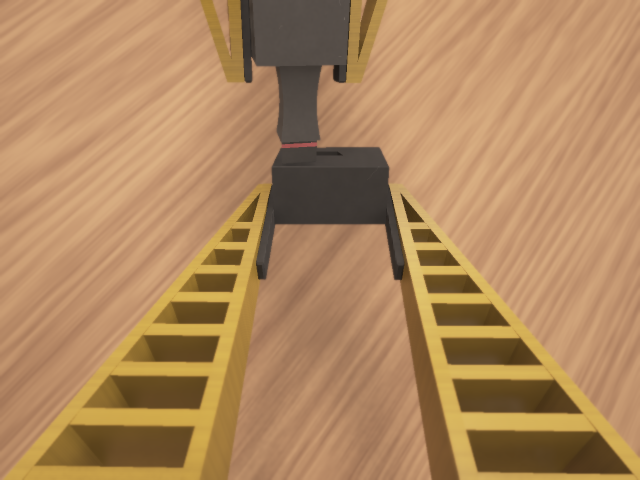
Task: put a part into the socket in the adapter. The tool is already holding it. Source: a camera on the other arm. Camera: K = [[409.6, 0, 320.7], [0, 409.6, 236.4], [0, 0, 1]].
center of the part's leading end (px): [298, 160]
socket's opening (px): [325, 153]
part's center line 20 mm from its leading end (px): [297, 80]
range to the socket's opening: 11.8 cm
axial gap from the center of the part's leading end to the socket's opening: 0.5 mm
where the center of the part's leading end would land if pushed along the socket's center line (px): [298, 162]
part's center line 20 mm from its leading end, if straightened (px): [295, 78]

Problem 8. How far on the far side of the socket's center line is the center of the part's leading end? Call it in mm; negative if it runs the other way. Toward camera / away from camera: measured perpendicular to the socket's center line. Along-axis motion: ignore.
-8.9

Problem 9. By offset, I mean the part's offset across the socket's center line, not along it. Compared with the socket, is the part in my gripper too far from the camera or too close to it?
It's too close to the camera.

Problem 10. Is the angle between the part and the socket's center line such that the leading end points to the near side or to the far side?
far side

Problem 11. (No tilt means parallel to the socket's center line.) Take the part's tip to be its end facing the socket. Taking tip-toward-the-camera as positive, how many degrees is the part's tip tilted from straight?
-7.6 degrees

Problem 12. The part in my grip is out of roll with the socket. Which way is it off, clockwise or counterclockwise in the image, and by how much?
Counterclockwise, by 14.1°.

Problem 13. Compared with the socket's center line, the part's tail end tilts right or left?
right
